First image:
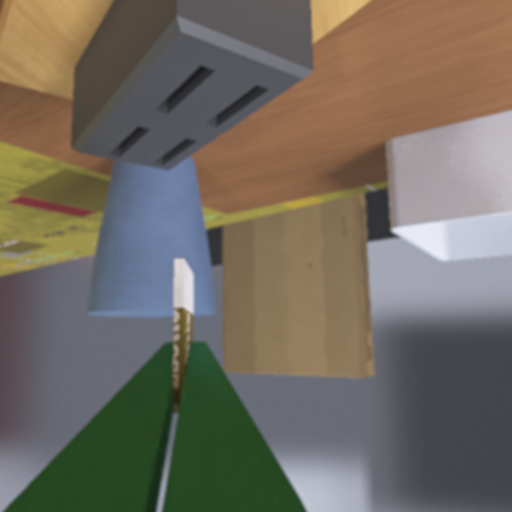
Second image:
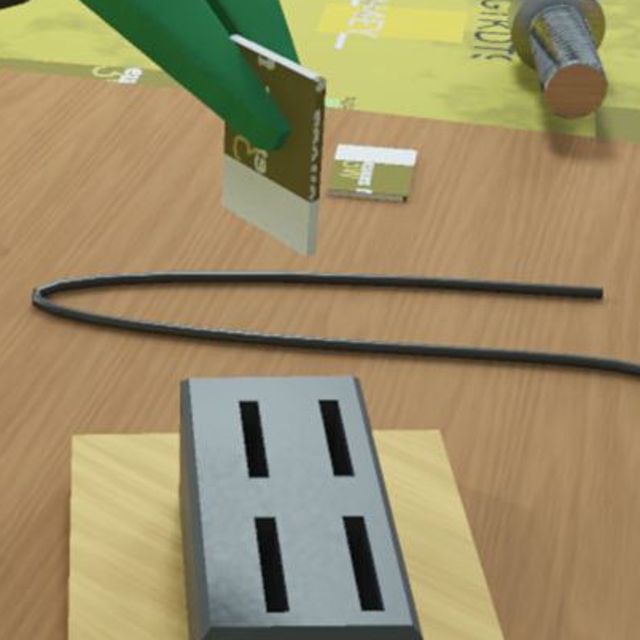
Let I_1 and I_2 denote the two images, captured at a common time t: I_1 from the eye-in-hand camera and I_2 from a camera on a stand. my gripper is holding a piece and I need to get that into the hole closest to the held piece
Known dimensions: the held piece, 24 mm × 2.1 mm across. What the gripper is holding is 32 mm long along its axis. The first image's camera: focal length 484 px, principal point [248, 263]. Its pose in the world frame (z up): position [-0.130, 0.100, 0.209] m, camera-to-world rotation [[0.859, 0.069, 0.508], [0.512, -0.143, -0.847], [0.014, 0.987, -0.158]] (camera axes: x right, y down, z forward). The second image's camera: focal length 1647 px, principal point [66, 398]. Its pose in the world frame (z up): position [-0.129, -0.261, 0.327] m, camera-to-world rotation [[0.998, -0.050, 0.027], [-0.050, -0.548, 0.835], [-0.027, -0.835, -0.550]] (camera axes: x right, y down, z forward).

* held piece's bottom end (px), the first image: [184, 267]
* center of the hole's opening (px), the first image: [182, 91]
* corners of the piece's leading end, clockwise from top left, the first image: [174, 258], [184, 258], [193, 274], [185, 274]
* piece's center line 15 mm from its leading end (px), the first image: [184, 330]
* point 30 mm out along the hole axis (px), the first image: [181, 207]
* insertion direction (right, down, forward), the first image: [-0.01, -0.99, 0.16]
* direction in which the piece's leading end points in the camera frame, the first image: [-0.02, -0.99, 0.16]
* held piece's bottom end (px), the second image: [267, 230]
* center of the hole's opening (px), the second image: [253, 438]
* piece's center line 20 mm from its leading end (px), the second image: [272, 124]
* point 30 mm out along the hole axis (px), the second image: [259, 301]
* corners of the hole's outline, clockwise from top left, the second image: [238, 400], [258, 400], [270, 477], [248, 478]
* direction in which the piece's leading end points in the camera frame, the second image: [0.03, 0.84, 0.55]
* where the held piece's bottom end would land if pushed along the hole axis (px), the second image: [258, 437]
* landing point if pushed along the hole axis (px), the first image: [186, 92]
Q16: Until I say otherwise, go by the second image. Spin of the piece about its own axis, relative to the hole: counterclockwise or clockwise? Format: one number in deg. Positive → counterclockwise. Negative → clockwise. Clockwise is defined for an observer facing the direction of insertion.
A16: 32.8
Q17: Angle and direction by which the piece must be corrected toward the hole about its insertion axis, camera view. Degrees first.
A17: 32.8° clockwise
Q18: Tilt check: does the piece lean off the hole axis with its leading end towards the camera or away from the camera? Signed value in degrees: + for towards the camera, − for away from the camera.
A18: 0.2
